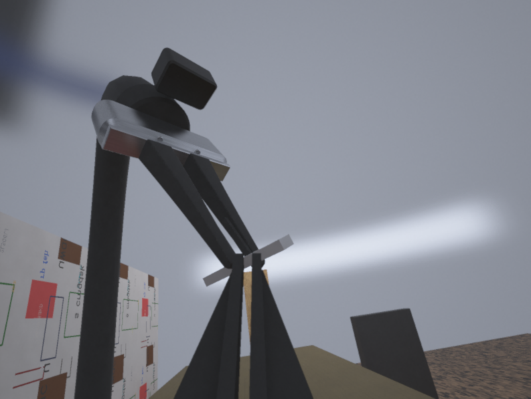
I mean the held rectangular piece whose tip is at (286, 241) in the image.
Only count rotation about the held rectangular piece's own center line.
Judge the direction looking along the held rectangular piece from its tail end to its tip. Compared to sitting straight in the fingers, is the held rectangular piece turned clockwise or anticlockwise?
clockwise

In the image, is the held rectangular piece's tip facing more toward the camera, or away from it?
toward
